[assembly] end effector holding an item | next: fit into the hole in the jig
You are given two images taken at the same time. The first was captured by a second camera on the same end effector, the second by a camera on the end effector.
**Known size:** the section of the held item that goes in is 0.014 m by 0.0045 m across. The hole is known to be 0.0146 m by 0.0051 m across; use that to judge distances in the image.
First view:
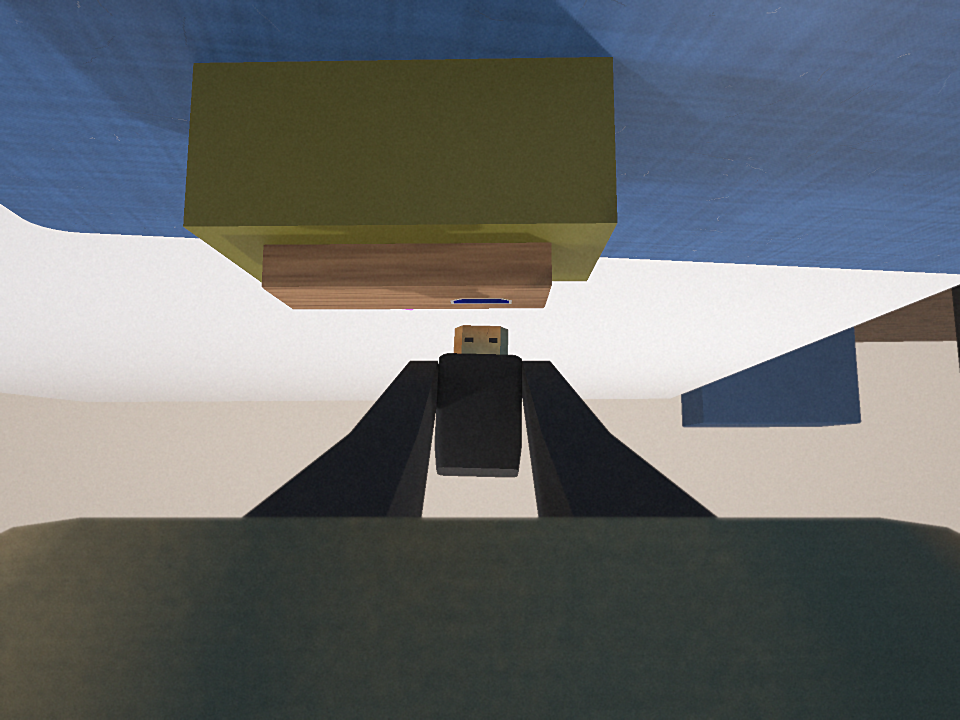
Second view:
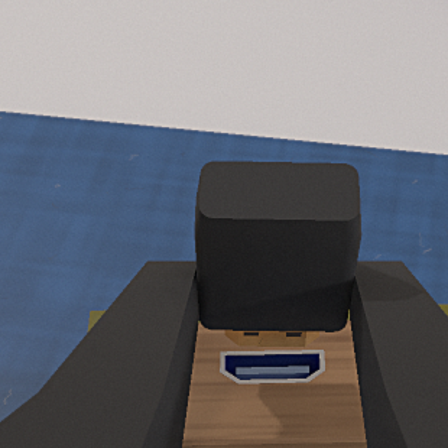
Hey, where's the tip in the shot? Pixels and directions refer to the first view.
(481, 328)
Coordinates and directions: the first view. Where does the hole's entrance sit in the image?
(481, 301)
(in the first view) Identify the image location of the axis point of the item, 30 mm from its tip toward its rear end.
(478, 439)
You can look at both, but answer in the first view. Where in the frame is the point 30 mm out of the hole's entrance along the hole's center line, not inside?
(481, 415)
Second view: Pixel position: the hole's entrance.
(272, 366)
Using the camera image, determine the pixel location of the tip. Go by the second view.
(271, 333)
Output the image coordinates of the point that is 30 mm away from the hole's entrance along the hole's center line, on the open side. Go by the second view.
(272, 220)
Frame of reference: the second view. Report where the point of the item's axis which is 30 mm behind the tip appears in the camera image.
(277, 225)
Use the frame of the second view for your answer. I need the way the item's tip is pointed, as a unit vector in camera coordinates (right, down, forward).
[-0.03, 0.51, 0.86]
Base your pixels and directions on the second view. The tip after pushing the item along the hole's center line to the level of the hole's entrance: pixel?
(271, 367)
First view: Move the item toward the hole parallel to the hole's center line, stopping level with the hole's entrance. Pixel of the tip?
(481, 301)
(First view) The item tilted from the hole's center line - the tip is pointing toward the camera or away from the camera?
Away
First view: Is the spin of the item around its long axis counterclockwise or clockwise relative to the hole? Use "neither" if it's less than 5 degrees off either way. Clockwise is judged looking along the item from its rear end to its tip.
neither
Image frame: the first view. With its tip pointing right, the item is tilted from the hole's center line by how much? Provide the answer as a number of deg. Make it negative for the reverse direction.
1.5
